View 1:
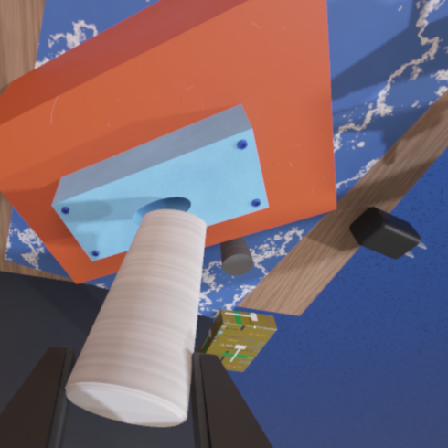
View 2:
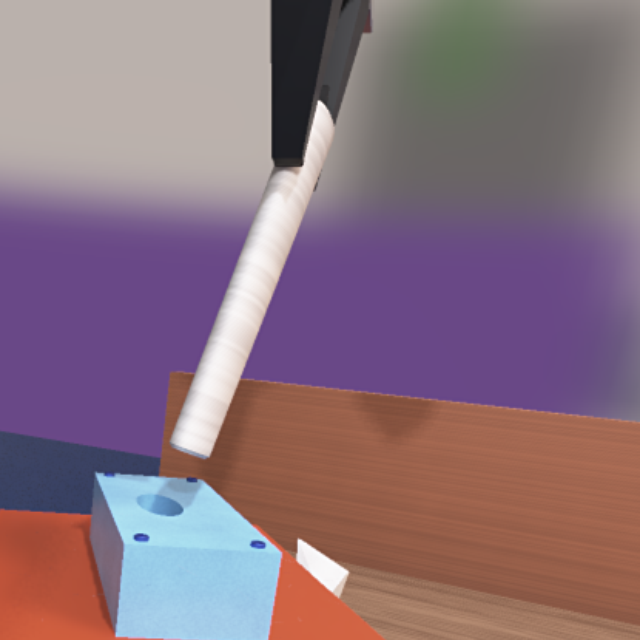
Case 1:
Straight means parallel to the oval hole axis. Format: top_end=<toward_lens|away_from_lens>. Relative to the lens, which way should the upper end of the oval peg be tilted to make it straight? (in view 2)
top_end=toward_lens
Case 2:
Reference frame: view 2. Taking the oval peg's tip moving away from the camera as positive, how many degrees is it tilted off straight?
-7°
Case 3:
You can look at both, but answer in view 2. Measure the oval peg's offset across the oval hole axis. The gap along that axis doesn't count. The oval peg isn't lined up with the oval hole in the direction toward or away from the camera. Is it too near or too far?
Too near
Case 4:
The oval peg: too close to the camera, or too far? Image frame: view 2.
Too close
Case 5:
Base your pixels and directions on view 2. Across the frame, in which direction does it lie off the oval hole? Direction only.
right
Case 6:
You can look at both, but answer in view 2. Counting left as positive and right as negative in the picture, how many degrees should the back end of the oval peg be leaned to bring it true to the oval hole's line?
15°
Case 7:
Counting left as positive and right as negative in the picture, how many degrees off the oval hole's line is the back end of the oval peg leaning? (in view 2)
-15°
